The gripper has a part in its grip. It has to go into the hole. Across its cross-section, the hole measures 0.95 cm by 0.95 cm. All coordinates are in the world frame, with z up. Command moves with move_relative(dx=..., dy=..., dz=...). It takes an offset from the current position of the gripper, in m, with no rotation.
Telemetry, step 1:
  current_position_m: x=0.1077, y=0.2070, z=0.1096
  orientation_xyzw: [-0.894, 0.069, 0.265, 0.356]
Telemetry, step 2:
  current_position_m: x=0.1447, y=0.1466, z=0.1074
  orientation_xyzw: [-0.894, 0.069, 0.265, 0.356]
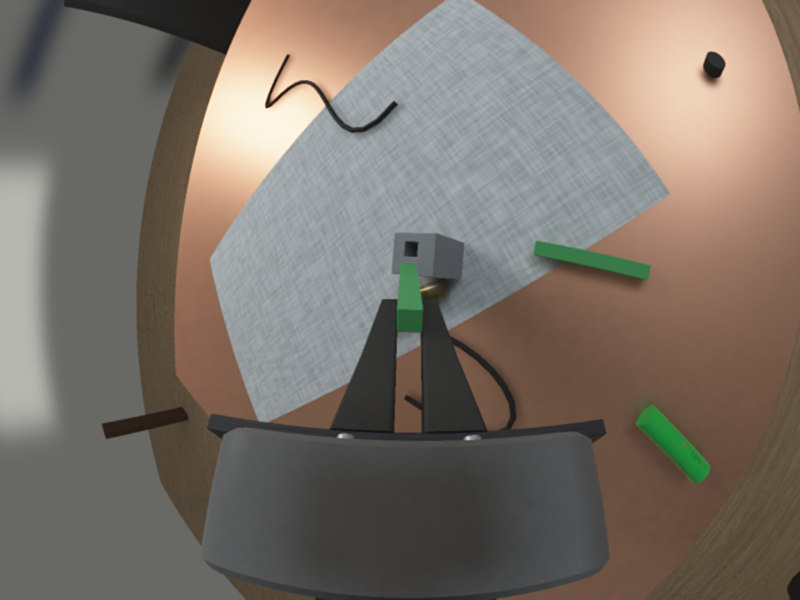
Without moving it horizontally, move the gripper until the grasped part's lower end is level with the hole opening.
move_relative(dx=0.0000, dy=0.0000, dz=-0.0095)
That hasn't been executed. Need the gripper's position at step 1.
x=0.1077, y=0.2070, z=0.1096
